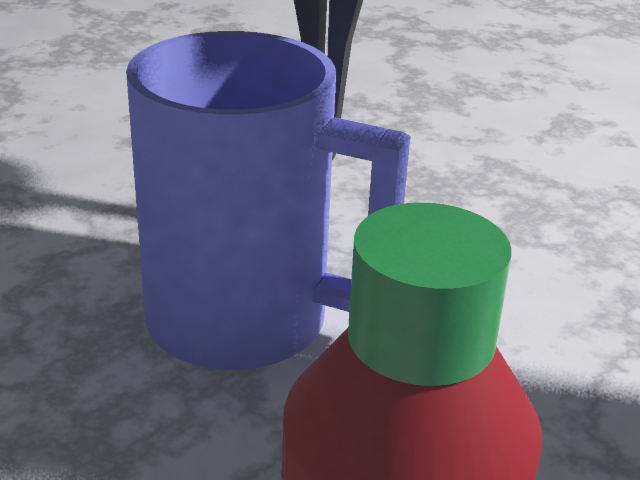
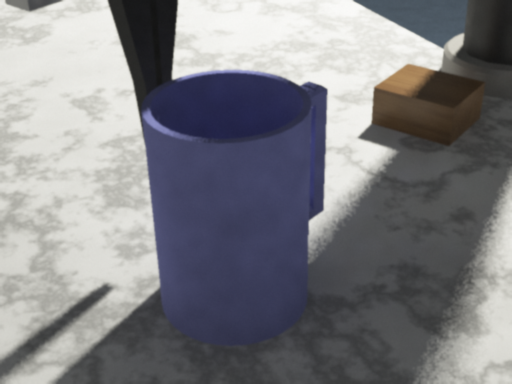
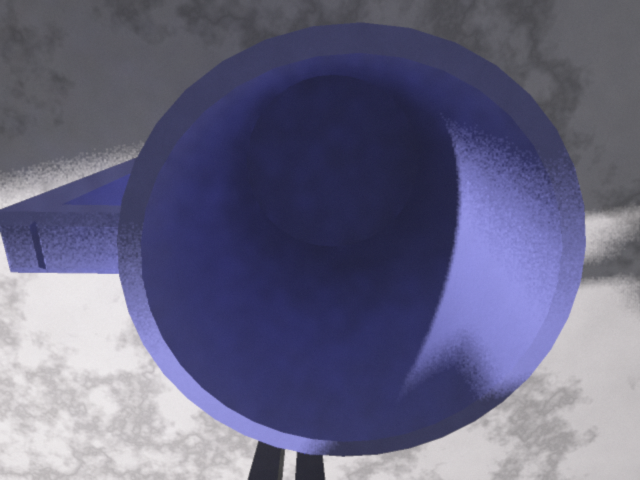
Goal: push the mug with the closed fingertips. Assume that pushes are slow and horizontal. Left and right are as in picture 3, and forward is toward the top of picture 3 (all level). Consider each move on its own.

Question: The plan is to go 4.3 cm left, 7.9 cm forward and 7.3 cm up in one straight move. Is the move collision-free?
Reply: No

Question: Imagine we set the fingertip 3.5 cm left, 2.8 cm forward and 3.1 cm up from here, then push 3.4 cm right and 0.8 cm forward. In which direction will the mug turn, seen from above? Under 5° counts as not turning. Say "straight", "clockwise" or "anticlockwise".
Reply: anticlockwise
